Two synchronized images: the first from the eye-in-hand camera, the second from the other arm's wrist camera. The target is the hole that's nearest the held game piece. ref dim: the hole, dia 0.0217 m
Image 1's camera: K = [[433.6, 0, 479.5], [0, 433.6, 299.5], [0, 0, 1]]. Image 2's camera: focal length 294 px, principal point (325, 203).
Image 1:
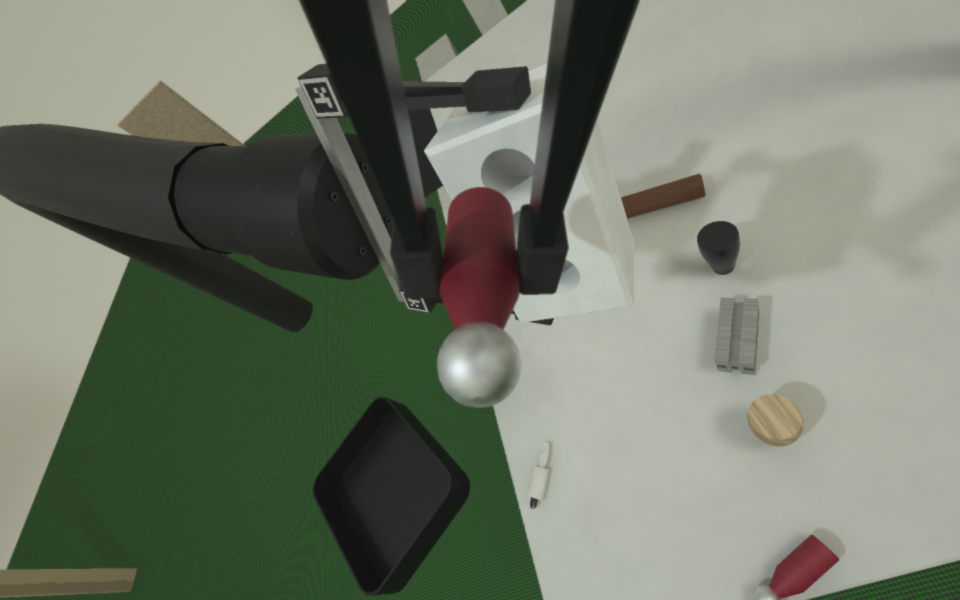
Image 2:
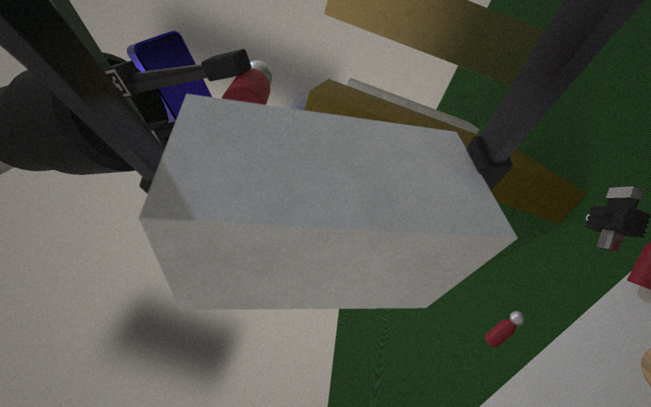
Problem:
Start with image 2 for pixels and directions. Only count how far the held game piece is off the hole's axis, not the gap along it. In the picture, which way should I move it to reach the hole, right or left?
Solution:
right
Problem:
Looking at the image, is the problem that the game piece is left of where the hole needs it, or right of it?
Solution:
It's left of it.
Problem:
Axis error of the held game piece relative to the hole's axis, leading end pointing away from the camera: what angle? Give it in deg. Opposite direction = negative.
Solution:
-12
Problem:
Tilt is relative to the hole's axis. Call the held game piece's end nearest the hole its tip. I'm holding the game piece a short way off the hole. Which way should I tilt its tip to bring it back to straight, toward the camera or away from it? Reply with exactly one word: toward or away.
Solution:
away
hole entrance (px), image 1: (509, 176)
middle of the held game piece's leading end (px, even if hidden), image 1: (480, 215)
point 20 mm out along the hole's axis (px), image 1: (497, 205)
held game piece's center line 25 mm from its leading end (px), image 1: (480, 267)
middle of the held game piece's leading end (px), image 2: (241, 108)
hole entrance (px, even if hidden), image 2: (249, 160)
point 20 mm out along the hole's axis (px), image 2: (252, 129)
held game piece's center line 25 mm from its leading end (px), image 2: (250, 92)
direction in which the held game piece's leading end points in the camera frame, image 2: [0.05, 0.61, -0.79]
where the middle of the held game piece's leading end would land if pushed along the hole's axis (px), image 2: (233, 159)
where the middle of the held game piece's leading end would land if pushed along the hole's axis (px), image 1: (503, 161)
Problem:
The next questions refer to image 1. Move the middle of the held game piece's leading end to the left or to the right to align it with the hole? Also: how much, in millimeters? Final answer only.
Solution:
3.9 mm right
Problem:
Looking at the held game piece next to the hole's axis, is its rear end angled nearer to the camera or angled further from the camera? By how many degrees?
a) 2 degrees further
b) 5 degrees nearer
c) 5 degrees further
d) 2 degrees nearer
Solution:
b
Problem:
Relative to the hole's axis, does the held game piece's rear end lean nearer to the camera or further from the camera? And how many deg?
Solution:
5 degrees nearer
